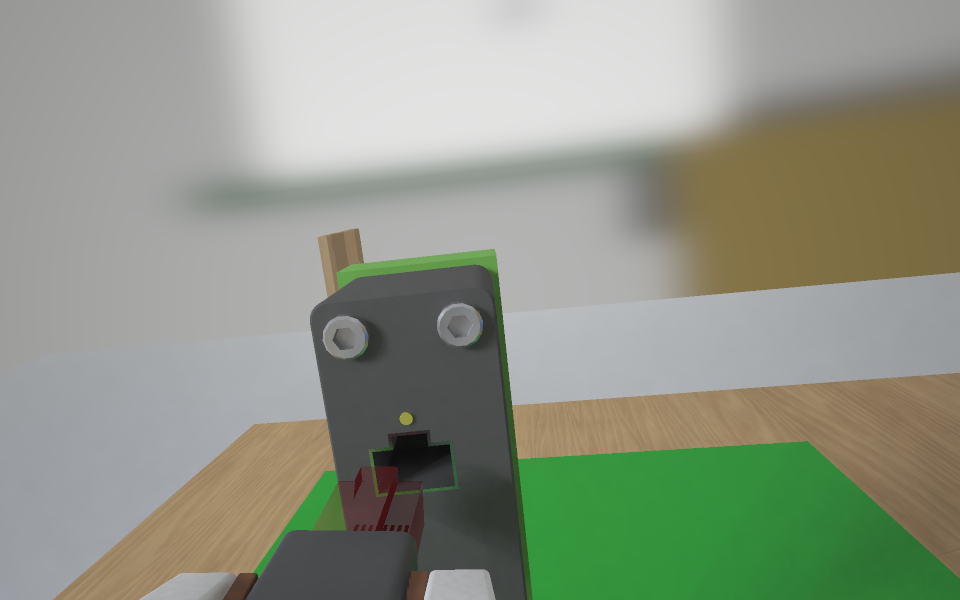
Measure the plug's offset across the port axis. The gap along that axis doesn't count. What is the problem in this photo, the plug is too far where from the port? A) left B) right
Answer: A
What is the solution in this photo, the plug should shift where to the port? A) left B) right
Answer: B
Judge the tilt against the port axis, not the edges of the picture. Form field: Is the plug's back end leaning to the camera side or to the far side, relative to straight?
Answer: The back end leans 2.2° to the far side.
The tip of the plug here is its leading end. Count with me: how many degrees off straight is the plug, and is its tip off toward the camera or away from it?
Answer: 2.2 degrees, toward the camera.
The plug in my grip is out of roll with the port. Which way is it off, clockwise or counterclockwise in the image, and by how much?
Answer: Clockwise, by 5.6°.
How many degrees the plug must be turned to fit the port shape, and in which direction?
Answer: 5.6° counterclockwise
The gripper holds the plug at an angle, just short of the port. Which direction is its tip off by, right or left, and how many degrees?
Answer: Right, 1.6 degrees
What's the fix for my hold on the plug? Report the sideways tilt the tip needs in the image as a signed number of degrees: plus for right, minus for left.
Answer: -1.6°
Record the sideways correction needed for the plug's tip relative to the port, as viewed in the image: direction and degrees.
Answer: Left, 1.6°
